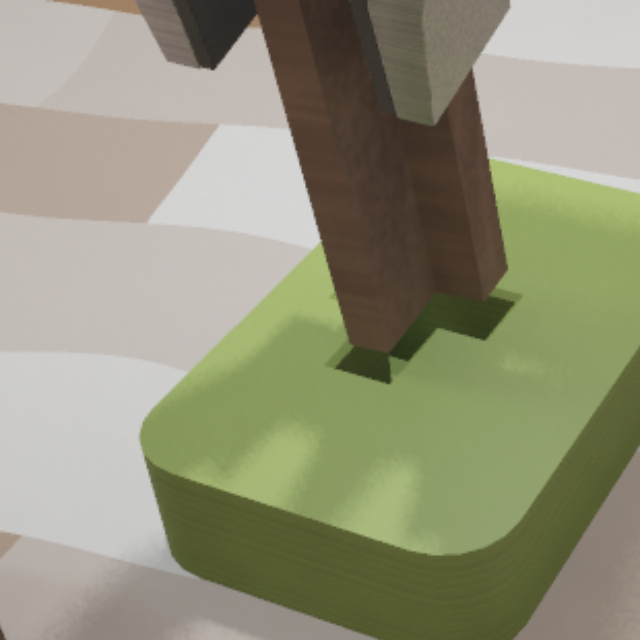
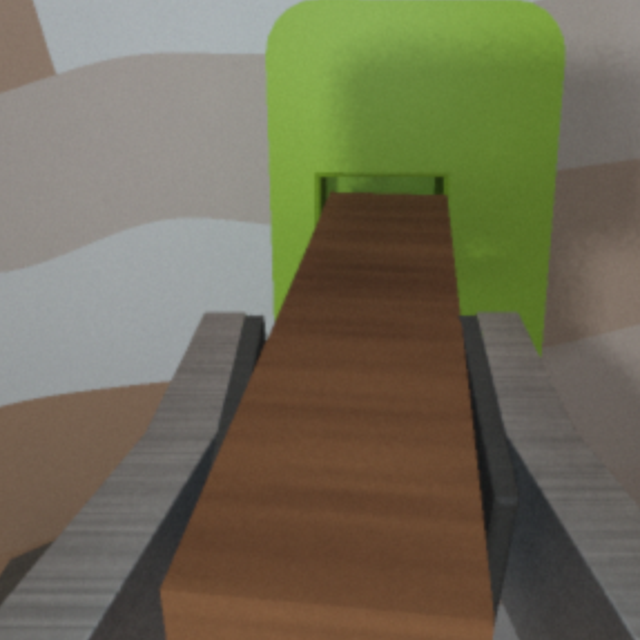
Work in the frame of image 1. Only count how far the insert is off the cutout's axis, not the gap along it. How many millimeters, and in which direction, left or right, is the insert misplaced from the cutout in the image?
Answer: 0.9 mm, right
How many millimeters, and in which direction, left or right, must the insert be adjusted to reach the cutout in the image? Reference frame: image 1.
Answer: 0.9 mm, left
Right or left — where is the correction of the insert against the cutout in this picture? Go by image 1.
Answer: Left
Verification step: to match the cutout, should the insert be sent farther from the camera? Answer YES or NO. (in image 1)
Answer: YES
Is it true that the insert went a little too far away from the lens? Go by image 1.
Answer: No
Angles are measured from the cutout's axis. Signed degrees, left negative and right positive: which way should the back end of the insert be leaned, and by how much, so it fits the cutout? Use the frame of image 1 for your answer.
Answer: +5.8°
